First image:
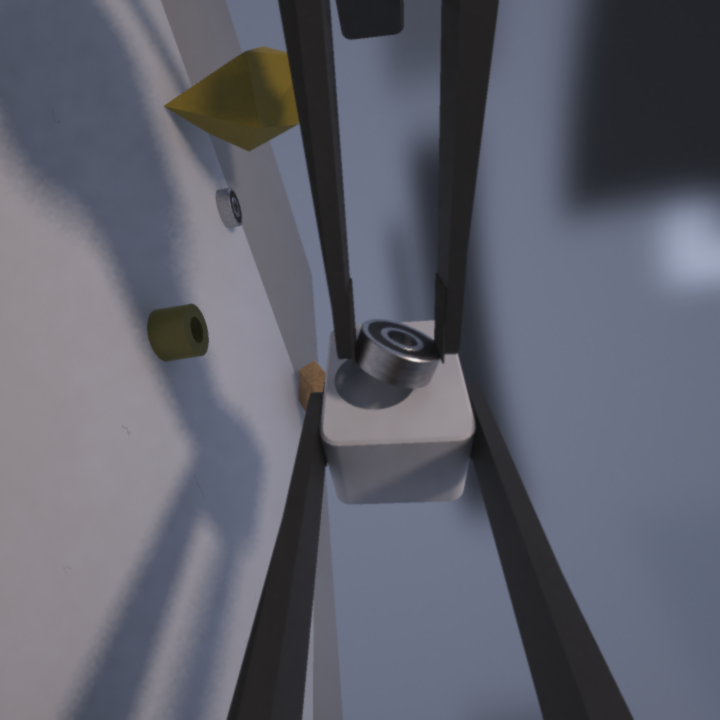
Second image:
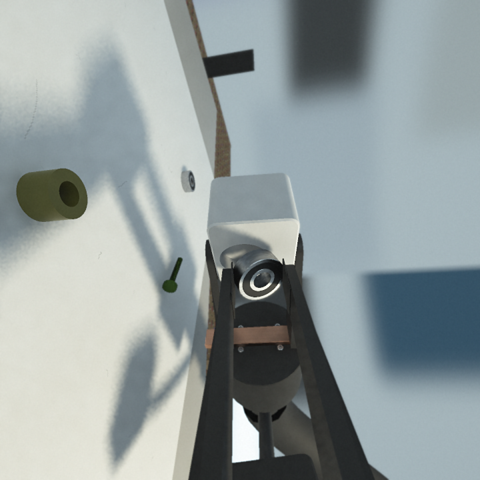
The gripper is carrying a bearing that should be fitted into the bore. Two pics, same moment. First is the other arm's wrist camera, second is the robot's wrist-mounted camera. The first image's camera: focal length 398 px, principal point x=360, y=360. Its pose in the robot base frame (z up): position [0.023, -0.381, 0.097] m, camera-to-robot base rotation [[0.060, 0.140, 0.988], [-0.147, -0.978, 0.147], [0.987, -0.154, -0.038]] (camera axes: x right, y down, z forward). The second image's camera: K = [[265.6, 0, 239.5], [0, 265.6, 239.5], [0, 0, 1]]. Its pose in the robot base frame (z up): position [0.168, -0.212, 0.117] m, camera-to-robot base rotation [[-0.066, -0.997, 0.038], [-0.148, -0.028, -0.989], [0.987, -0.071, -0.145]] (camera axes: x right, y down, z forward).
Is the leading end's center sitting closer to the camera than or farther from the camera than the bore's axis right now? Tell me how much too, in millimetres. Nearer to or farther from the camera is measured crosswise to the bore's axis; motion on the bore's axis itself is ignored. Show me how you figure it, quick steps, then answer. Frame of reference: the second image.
The second image: leading end at x=254, y=269, bore at x=243, y=259
The first image: leading end at x=392, y=364, bore at x=375, y=377
Let g be the gap along the axis, d the offset away from the second image's camera, and s the offset to the right in the second image
s ≈ 6.2 mm
In the second image it looks 6.0 mm out along the axis: 0.81 g + 0.59 d - 0.01 s = 6.0
In the first image it looks 4.1 mm out along the axis: 0.69 g - 0.72 d - 0.04 s = 4.1
Solving: g = 7.0 mm, d = 0.7 mm
Final answer: Farther, 0.7 mm

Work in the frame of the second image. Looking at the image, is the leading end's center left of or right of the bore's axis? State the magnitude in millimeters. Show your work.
Leading end at x=254, y=269, bore at x=243, y=259
Gap along the axis ≈ 7.0 mm
Pushed straight in, it lands at x=254, y=259
Its miss has a component of 10.4 px right
Scale that way ≈ 1.69 px/mm
Offset = 10.4 / 1.69 = 6.2 mm
Final answer: Right, 6.2 mm

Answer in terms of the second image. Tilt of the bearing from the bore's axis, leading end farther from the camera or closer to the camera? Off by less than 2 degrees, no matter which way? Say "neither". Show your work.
Leading end at x=254, y=269
10 mm back along its center line: x=262, y=280
If it were straight, that would be at x=255, y=284
The difference has a component of 2.6 px closer to the camera
At about 0.96 px/mm, that's 2.6 / 0.96 = 2.7 mm
Its back end leans asin(2.7 / 10) = 16° that way, so its leading end points farther from the camera
Final answer: Farther

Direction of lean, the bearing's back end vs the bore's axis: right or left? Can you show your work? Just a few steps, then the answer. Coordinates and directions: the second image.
Leading end at x=254, y=269
10 mm back along its center line: x=262, y=280
If it were straight, that would be at x=255, y=284
The difference has a component of 6.6 px right
At about 1.83 px/mm, that's 6.6 / 1.83 = 3.6 mm
Its back end leans asin(3.6 / 10) = 21° that way, so its leading end points left
Final answer: Right
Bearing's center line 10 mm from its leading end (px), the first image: x=402, y=338
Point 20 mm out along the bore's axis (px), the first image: x=371, y=334
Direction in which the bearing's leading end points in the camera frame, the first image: [-0.30, 0.85, 0.44]
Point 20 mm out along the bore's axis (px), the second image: x=244, y=289
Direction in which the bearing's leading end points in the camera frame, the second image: [-0.36, -0.49, 0.80]
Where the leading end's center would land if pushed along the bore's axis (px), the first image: x=392, y=378

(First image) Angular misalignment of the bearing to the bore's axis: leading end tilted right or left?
Left

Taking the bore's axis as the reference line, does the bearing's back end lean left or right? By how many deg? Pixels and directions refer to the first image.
Right, 22 degrees
